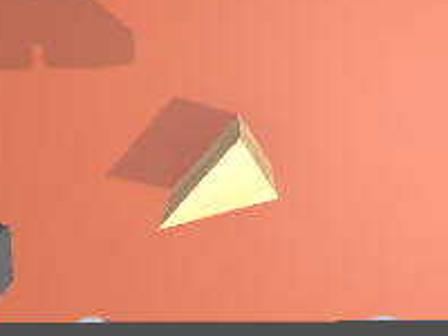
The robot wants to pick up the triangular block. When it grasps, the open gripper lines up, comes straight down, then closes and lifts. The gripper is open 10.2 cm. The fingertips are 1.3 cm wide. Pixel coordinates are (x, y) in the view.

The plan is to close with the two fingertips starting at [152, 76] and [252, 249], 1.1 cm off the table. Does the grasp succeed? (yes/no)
yes
